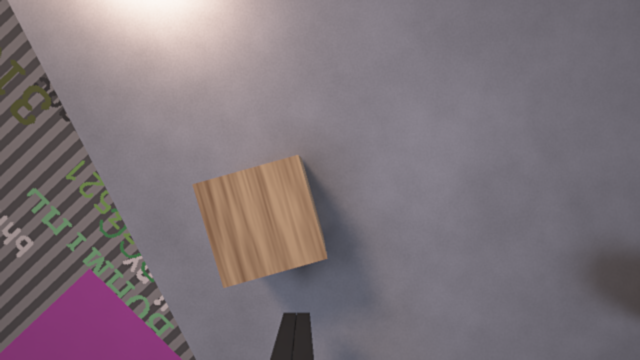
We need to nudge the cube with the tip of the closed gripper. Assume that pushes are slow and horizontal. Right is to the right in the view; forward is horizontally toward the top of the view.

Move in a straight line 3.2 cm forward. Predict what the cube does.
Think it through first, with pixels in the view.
The push goes from (296, 323) to (296, 247).
In the view, it goes mostly up.
The center of mass is at (268, 213). Projected to the push's height, it's at (264, 217).
The push's line passes right of the center of mass.
Pushing up, right of the center of mass, turns it counterclockwise.
Answer: It slides, and turns counterclockwise by about 10° (seen from above).

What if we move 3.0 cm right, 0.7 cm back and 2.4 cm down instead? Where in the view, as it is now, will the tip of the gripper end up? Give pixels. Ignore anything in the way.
(358, 311)
